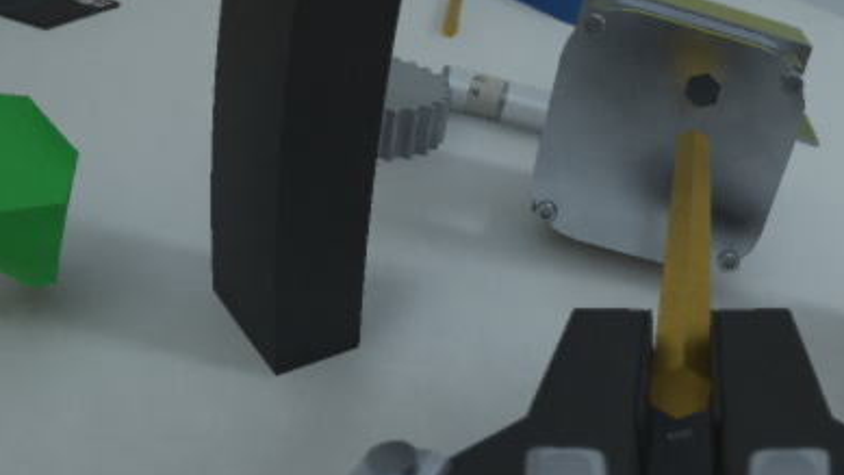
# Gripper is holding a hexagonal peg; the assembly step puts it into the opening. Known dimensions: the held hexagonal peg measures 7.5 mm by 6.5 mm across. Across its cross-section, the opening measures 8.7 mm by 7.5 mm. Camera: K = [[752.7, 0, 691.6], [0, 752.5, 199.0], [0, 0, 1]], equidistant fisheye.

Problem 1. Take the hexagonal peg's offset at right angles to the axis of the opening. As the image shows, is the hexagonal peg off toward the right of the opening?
No

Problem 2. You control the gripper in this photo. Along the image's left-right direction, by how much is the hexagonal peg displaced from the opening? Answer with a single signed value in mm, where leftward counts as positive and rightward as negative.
+1.9 mm

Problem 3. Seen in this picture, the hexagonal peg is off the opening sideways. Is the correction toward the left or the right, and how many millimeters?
Toward the right, 1.9 mm

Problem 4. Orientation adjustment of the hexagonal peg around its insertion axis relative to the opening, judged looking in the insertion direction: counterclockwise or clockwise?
clockwise

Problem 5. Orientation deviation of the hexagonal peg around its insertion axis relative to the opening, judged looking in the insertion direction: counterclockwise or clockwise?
counterclockwise

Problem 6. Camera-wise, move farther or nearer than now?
Nearer
